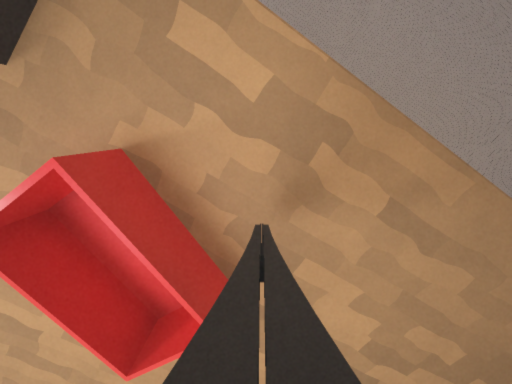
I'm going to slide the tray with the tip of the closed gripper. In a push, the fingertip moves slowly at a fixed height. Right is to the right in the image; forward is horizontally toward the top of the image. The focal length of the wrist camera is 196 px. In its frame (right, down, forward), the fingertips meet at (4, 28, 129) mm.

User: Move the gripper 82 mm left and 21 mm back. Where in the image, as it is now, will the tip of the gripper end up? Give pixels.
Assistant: (145, 260)

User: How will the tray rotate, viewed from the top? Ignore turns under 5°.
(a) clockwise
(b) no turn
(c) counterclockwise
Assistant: b

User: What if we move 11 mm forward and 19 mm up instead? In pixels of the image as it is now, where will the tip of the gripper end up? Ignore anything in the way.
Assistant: (262, 233)

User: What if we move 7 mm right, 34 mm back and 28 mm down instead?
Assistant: (270, 253)

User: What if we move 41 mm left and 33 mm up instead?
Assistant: (181, 266)

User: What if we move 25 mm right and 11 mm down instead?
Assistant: (296, 226)
